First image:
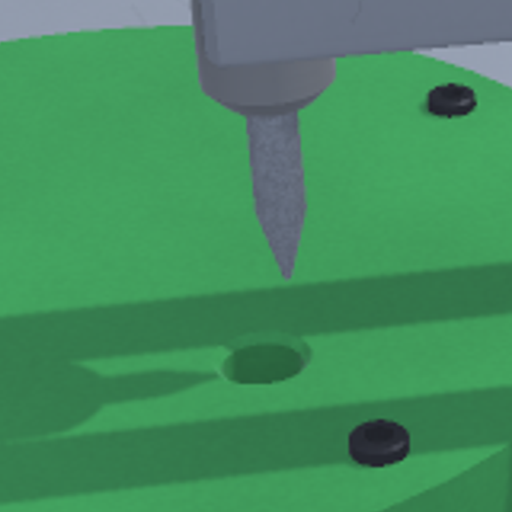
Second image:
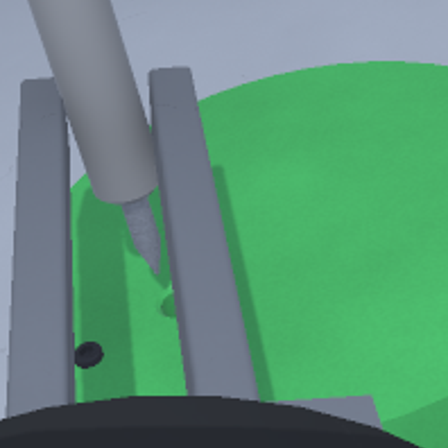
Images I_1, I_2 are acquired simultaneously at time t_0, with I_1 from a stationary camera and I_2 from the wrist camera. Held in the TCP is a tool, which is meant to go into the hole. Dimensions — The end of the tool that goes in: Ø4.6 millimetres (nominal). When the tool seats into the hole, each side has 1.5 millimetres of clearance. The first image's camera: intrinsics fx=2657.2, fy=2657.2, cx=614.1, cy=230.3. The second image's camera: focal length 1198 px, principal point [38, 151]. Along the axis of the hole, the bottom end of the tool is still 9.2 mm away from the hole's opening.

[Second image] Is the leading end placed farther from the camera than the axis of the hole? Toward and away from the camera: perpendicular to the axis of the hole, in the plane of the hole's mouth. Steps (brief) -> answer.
The second image: leading end at [157, 273], hole at [180, 299]
The first image: leading end at [287, 277], hole at [261, 357]
Let g be the gap along the axis, d the offset away from the second image's camera, and s the offset to the right in the second image
s ≈ -2.0 mm
In the second image it looks 5.5 mm out along the axis: 0.78 g + 0.63 d = 5.5
In the first image it looks 2.9 mm across the axis (right is positive): -0.98 d - 0.18 s = 2.9
Solving: g = 9.1 mm, d = -2.6 mm
So: no
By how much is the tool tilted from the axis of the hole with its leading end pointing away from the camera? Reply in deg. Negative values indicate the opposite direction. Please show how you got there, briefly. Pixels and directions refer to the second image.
If it were straight, the tool would be seen about 53° from end-on
It's seen about 53° from end-on
Its upper end leans 53 - 53 = 0°
So: 0
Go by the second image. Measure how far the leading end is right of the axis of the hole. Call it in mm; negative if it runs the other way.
-2.0
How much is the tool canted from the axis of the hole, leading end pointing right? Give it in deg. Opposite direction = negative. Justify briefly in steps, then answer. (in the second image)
Leading end at [157, 273]
50 mm back along its center line: [76, 23]
If it were straight, that would be at [62, 29]
The difference has a component of 15.4 px right
At about 6.53 px/mm, that's 15.4 / 6.53 = 2.4 mm
Its upper end leans asin(2.4 / 50) = 3° that way, so its leading end points left
So: -3
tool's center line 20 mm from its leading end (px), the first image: [268, 77]
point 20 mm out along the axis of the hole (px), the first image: [245, 168]
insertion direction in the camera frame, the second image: [0.34, 0.80, 0.50]
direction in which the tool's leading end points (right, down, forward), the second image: [0.30, 0.82, 0.49]
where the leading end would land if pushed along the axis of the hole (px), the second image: [172, 312]
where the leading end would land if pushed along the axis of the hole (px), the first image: [294, 363]
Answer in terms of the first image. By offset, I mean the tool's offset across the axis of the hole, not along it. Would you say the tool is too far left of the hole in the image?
No
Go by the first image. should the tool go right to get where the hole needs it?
no
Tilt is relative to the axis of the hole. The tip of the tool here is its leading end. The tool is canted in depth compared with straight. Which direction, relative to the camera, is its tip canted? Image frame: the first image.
Toward the camera
